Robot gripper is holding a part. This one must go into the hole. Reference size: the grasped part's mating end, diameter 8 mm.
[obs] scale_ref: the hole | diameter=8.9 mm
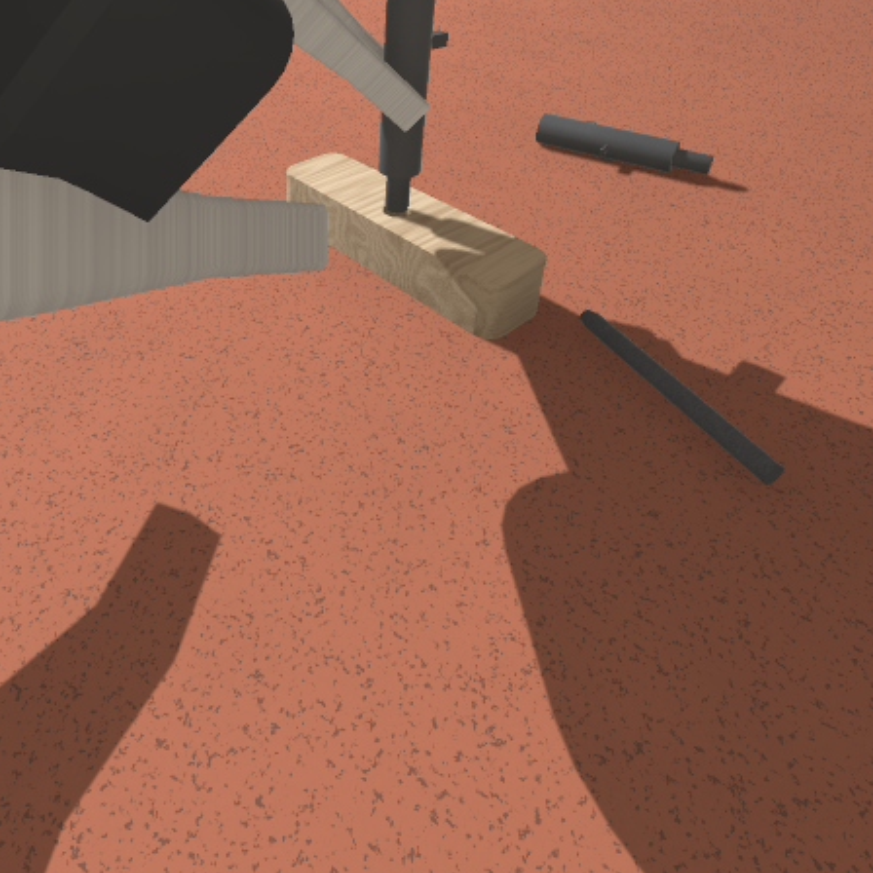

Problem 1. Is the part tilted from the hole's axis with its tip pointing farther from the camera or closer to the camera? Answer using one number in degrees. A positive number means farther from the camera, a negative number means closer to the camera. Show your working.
If it were straight, the part would be seen about 61° from end-on
It's seen about 64° from end-on
Its upper end leans 64 - 61 = 3° farther from the camera, so its tip points closer to the camera
So: -3
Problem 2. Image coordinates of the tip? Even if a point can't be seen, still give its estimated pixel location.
(396, 207)
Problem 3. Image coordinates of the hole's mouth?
(397, 210)
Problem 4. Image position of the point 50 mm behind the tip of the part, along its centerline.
(406, 59)
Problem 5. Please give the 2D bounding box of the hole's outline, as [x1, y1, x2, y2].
[383, 204, 410, 216]
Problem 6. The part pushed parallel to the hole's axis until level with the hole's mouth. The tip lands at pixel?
(396, 210)
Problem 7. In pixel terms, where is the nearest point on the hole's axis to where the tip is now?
(397, 207)
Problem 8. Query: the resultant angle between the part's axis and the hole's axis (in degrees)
3°
